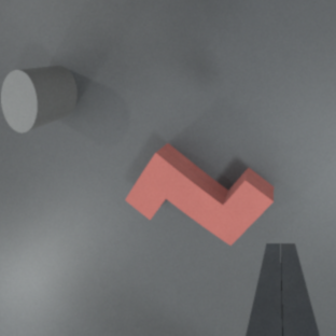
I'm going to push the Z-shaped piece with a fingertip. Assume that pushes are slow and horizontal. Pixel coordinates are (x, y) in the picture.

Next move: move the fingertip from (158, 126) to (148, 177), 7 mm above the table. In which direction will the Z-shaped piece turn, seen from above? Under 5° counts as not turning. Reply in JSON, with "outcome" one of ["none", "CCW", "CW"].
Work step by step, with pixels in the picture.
In the picture, it goes mostly down.
The center of mass is at (197, 194).
The push's line passes left of the center of mass.
Pushing down, left of the center of mass, turns it counterclockwise.
Answer: {"outcome": "CCW"}
